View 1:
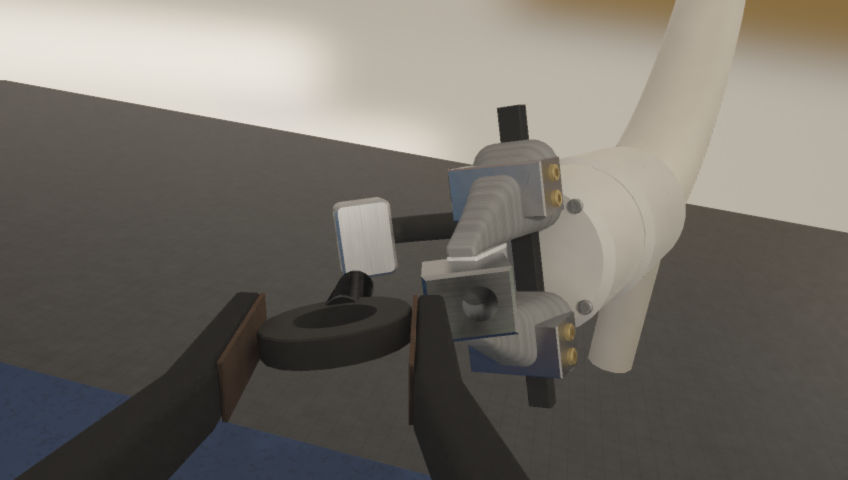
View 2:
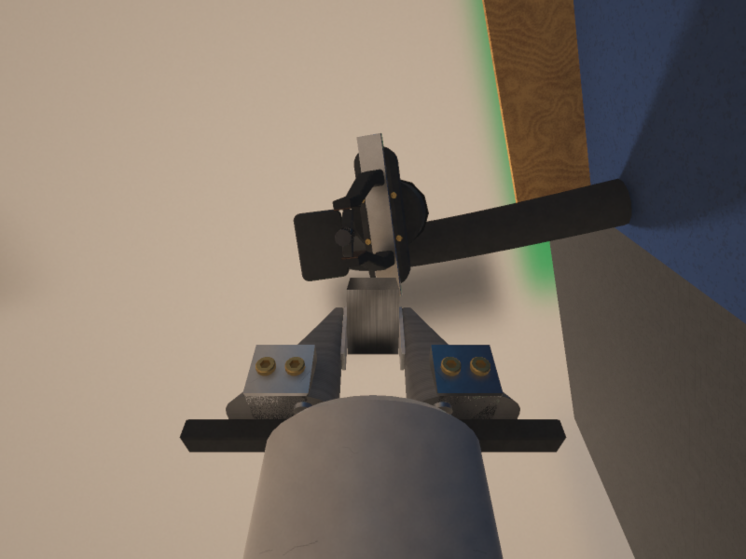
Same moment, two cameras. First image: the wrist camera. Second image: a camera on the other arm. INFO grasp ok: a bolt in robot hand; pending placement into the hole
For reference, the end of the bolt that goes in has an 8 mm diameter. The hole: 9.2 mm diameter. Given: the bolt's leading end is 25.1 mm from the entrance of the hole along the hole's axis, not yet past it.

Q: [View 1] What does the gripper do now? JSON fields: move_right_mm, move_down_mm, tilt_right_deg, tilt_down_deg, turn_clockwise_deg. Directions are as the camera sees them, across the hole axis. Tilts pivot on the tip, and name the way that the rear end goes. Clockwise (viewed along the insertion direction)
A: {"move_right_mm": 29.0, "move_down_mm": 9.7, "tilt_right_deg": -1, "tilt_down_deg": 0, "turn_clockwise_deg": 0}
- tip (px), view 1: [355, 287]
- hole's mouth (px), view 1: [480, 304]
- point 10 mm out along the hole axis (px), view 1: [483, 313]
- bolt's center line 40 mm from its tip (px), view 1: [331, 341]
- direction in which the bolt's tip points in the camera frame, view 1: [-0.01, -0.12, 0.99]
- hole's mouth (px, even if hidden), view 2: [372, 311]
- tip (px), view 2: [343, 237]
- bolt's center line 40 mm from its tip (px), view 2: [348, 232]
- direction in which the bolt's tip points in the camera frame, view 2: [0.00, 0.18, -0.98]
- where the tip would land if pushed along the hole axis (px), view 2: [338, 243]
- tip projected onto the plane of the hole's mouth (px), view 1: [366, 266]
